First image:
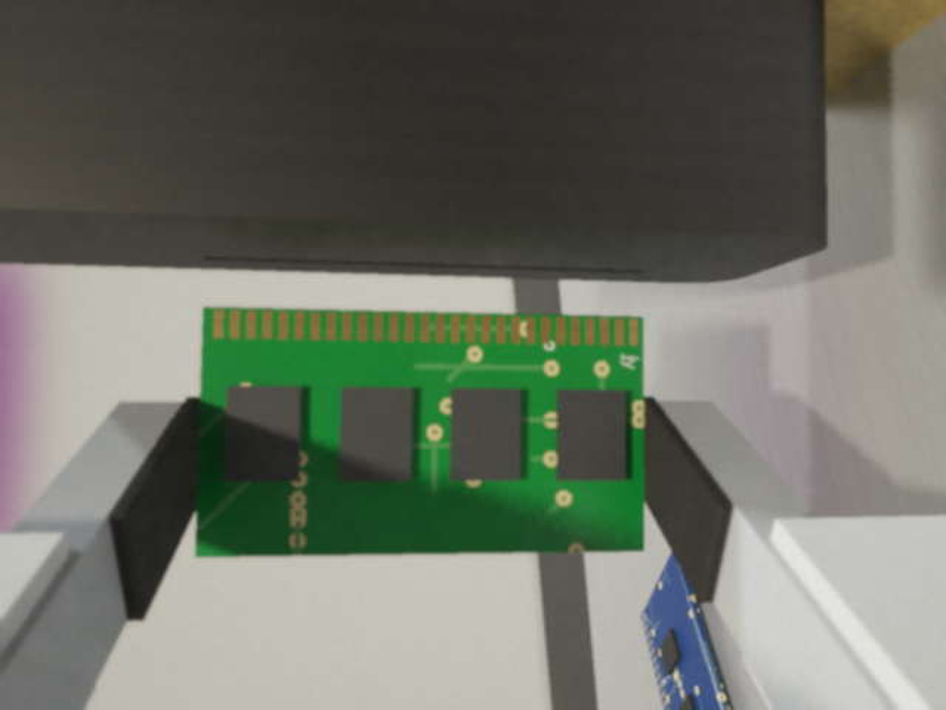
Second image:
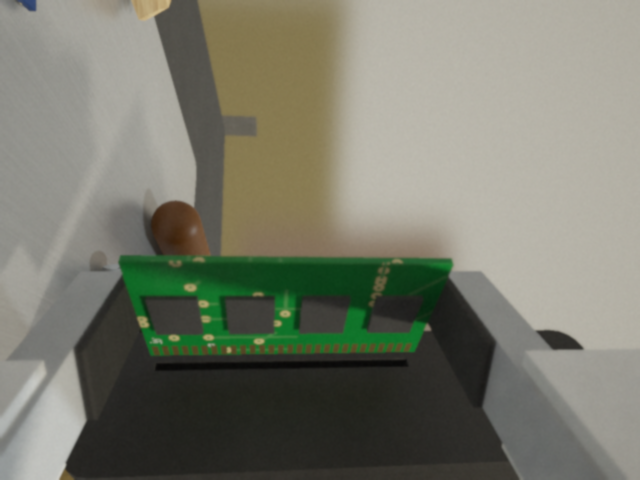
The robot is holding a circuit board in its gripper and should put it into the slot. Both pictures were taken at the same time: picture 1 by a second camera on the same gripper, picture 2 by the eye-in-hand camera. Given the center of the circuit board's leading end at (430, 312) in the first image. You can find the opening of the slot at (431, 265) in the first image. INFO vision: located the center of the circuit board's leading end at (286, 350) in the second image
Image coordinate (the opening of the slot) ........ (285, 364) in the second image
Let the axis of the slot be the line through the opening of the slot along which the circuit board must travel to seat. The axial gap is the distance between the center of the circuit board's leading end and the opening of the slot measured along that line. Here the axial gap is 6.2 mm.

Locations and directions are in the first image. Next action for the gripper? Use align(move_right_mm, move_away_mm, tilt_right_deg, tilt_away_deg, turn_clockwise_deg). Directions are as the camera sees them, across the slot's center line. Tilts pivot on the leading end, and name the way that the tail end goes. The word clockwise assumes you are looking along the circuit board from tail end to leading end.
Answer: align(0.1, 0.0, 0, 0, 0)
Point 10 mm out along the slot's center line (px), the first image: (430, 341)
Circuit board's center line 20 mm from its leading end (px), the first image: (428, 465)
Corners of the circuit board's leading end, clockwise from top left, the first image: (209, 306), (637, 316), (633, 317), (213, 307)
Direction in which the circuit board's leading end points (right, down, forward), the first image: [0.01, -1.00, 0.06]
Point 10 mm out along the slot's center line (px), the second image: (286, 341)
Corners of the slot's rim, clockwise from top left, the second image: (158, 362), (404, 358), (405, 366), (157, 370)
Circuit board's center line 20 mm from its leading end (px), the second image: (290, 297)
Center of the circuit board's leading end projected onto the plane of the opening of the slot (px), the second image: (285, 364)
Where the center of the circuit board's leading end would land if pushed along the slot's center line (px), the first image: (430, 265)
